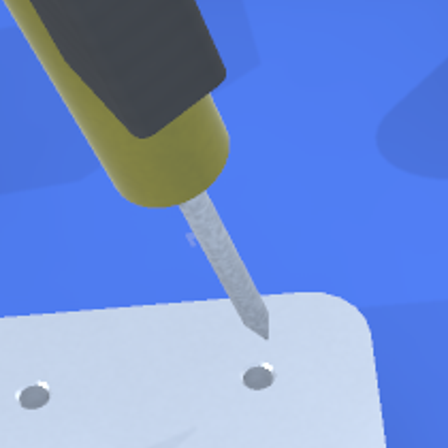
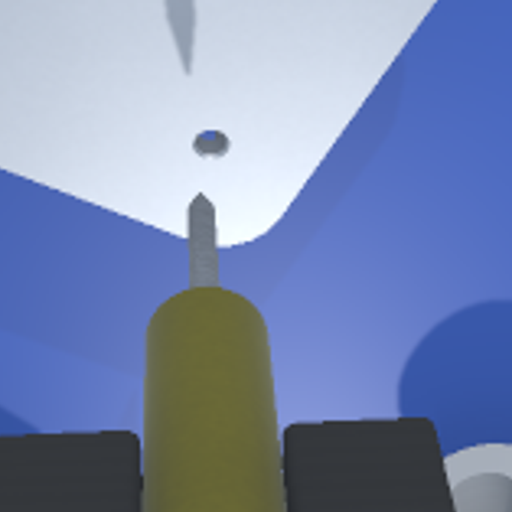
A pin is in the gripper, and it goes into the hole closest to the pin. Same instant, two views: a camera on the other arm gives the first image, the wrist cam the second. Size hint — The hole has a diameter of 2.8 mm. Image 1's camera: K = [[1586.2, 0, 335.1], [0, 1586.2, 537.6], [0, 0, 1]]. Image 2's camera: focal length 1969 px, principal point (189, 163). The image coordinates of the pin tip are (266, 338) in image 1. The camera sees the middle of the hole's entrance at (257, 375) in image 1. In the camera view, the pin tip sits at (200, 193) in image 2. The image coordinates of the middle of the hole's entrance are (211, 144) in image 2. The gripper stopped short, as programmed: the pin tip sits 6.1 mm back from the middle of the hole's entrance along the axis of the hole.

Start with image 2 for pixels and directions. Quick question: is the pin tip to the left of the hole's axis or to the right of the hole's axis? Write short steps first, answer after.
Tip at (200, 193), hole at (211, 144)
Gap along the axis ≈ 6.1 mm
Pushed straight in, it lands at (198, 150)
Its miss has a component of 13.2 px to the left
Scale that way ≈ 10.96 px/mm
Offset = 13.2 / 10.96 = 1.2 mm
Final answer: left

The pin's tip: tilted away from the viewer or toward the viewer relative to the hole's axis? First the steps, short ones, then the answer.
If it were straight, the pin would be seen about 40° from end-on
It's seen about 25° from end-on
Its rear end leans 40 - 25 = 15° toward the viewer, so its tip points away from the viewer
Final answer: away

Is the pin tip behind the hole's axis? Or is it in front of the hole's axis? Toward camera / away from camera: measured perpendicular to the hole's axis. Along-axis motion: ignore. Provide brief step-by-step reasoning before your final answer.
Image 2: tip at (200, 193), hole at (211, 144)
Image 1: tip at (266, 338), hole at (257, 375)
Let g be the gap along the axis, d the offset away from image 2's camera, and s the offset to the right in image 2
s ≈ -1.2 mm
In image 2 it looks 4.3 mm out along the axis: 0.62 g + 0.78 d = 4.3
In image 1 it looks 1.2 mm across the axis (right is positive): 0.87 d - 0.49 s = 1.2
Solving: g = 6.1 mm, d = 0.7 mm
Final answer: behind
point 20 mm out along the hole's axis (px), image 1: (242, 224)
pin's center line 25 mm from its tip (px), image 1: (177, 171)
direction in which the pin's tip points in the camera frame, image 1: [0.23, 0.40, 0.89]
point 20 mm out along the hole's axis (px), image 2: (219, 293)
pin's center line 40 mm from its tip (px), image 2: (210, 432)
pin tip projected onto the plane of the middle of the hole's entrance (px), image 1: (270, 380)

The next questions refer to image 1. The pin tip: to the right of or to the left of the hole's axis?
right

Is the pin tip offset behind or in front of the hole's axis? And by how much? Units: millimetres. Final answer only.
in front, 0.7 mm

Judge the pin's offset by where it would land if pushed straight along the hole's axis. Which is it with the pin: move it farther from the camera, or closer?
Move it farther from the camera, 0.7 mm.

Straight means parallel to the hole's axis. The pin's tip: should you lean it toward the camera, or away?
toward

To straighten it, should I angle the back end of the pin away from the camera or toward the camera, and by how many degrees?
Away from the camera, 8 degrees
